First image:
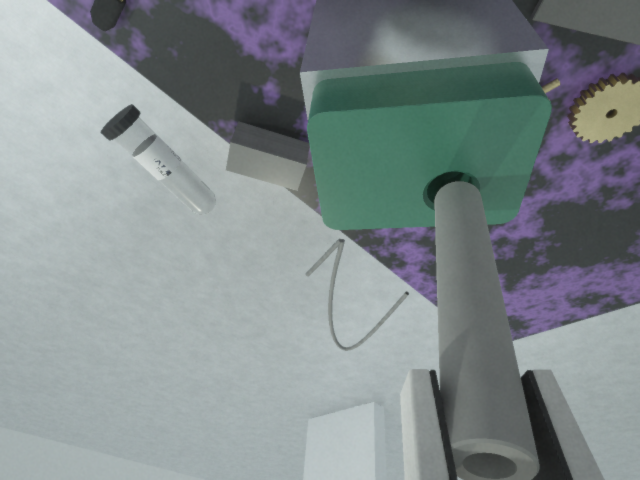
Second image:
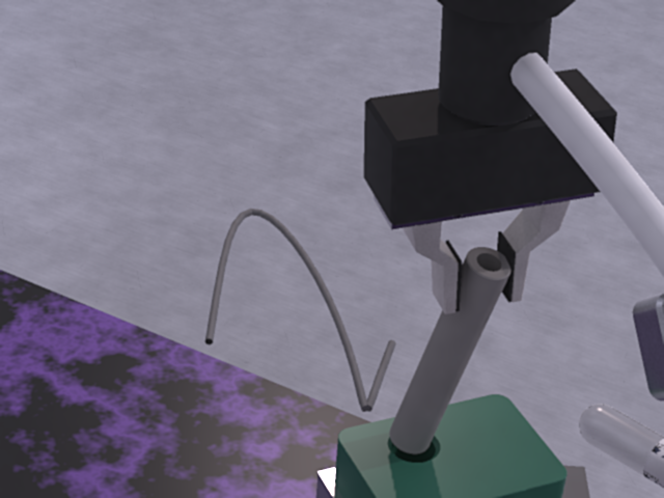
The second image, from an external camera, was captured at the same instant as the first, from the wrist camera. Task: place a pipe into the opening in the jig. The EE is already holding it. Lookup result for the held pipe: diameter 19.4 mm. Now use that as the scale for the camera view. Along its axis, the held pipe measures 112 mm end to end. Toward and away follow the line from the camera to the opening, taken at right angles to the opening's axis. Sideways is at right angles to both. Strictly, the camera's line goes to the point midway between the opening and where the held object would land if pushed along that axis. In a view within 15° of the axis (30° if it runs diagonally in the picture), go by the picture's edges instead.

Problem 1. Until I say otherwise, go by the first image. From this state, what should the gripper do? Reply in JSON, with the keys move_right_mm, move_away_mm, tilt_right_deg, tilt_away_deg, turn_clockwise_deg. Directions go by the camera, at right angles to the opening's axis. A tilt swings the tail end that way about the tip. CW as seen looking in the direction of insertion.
{"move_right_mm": -1.9, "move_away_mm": -1.6, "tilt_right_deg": 3, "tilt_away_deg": 14, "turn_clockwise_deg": 0}
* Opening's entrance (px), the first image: (451, 192)
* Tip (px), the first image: (457, 201)
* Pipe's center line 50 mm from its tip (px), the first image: (466, 275)
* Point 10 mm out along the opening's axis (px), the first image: (454, 208)
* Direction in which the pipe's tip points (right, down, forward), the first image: [0.21, -0.58, 0.79]
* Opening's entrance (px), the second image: (414, 445)
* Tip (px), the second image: (409, 437)
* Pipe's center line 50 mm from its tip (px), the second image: (442, 364)
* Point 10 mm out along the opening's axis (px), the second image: (416, 428)
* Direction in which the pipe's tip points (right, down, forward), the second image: [-0.26, 0.72, 0.65]
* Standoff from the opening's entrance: 4.6 mm
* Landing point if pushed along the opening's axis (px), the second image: (408, 444)
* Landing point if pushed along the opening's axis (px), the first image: (455, 194)
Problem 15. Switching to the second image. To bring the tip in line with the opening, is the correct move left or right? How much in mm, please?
Right, 2.5 mm
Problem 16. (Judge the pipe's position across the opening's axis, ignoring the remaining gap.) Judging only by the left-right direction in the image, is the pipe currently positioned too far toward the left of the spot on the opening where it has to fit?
Yes
